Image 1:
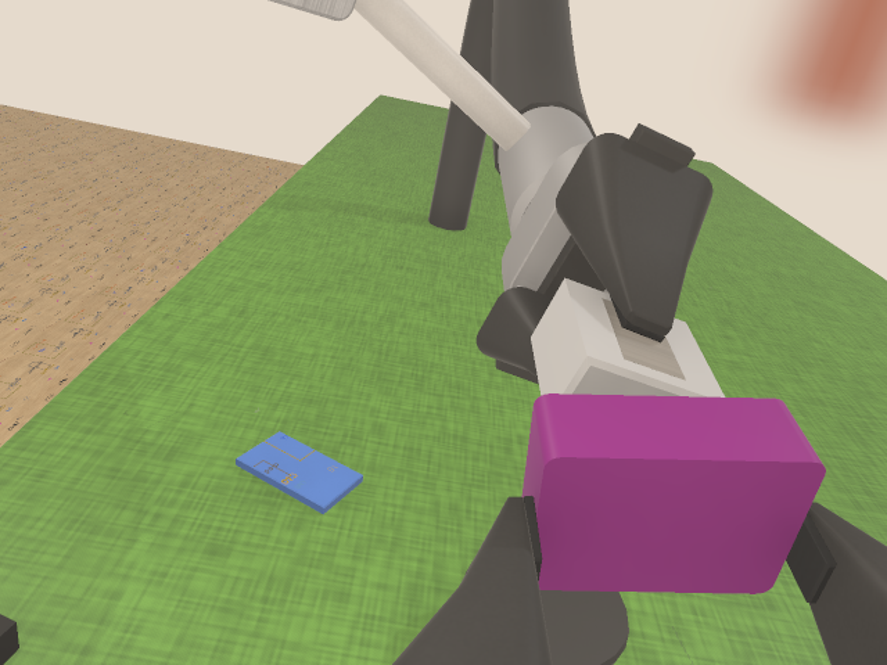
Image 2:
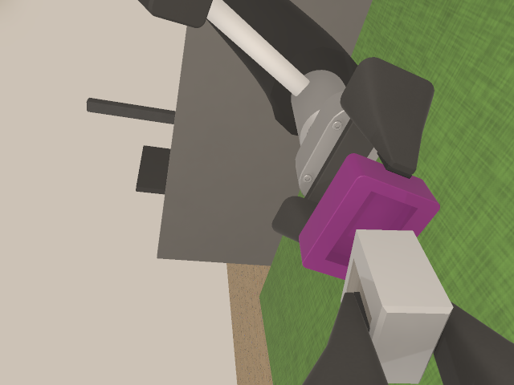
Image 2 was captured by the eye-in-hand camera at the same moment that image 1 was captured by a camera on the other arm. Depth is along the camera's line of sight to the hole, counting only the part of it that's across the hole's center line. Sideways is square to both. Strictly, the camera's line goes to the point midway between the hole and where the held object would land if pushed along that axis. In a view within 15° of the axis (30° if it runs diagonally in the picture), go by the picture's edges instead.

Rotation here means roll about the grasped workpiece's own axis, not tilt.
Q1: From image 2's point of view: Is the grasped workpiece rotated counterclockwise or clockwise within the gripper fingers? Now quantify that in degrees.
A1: Clockwise, 2°
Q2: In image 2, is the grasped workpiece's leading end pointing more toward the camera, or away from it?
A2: Away
